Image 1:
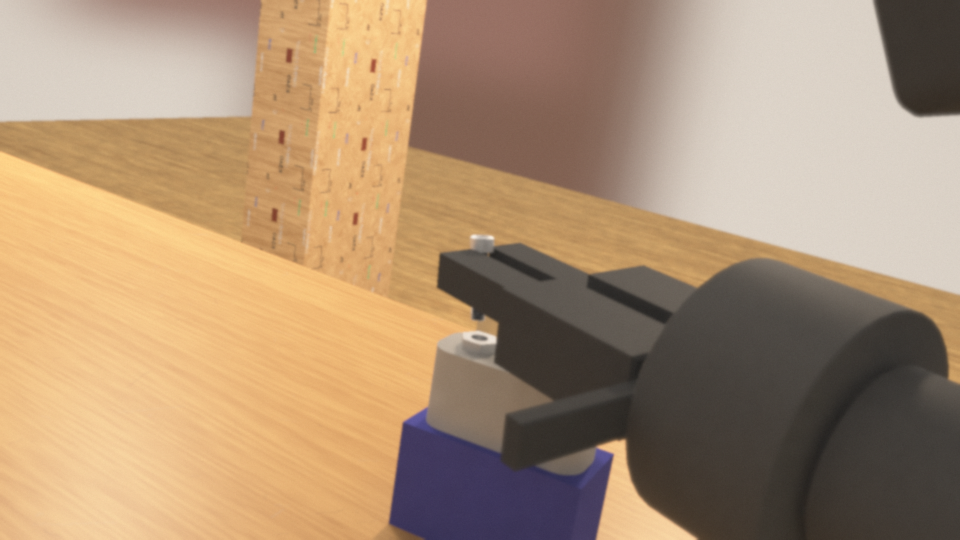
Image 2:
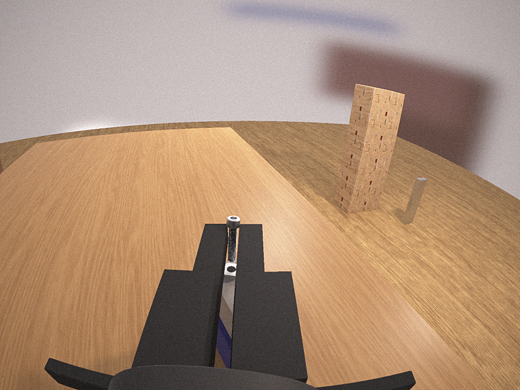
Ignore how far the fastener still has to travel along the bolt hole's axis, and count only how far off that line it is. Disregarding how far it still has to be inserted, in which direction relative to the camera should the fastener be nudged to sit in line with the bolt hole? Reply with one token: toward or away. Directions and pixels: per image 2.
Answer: toward
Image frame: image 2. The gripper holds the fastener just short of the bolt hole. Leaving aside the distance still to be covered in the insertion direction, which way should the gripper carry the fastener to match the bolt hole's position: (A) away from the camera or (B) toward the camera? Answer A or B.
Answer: B
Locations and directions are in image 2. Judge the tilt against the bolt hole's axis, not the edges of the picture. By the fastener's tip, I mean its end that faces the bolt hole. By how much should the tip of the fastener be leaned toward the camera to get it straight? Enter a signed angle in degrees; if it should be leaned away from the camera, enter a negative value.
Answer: -10°
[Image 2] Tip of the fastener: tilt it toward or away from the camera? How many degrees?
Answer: Away, 10°
